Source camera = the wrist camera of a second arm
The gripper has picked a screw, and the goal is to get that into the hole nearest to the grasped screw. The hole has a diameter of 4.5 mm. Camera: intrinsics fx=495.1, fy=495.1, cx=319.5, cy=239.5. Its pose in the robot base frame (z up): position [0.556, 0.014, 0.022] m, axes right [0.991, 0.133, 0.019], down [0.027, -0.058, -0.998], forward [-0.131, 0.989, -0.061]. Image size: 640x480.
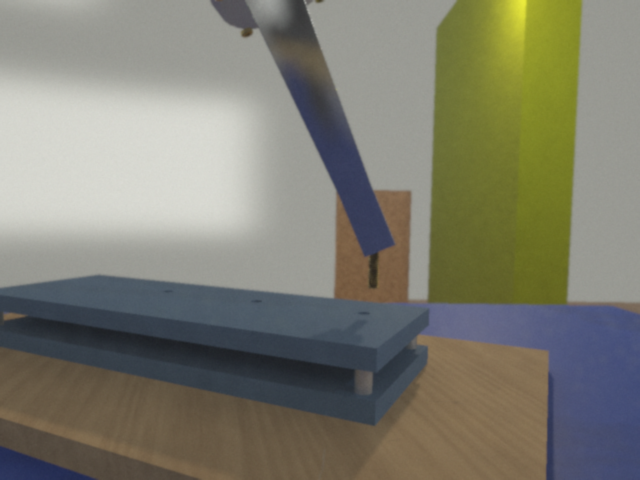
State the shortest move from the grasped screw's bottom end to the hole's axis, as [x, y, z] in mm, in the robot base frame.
[-3.0, -2.1, 0.0]
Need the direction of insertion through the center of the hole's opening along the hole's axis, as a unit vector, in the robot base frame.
[0.00, 0.00, -1.00]
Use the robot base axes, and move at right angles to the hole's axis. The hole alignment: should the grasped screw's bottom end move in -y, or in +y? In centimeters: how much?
-y, 0.21 cm
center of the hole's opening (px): [363, 313]
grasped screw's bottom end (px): [372, 287]
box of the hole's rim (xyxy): [357, 311, 370, 314]
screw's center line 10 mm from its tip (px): [373, 259]
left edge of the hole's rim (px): [357, 313]
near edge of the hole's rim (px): [363, 314]
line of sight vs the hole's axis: 78 deg
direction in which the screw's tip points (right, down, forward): [-0.02, 1.00, 0.06]
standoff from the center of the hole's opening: 0.88 cm
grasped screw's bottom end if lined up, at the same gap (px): [364, 288]
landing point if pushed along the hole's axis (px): [372, 312]
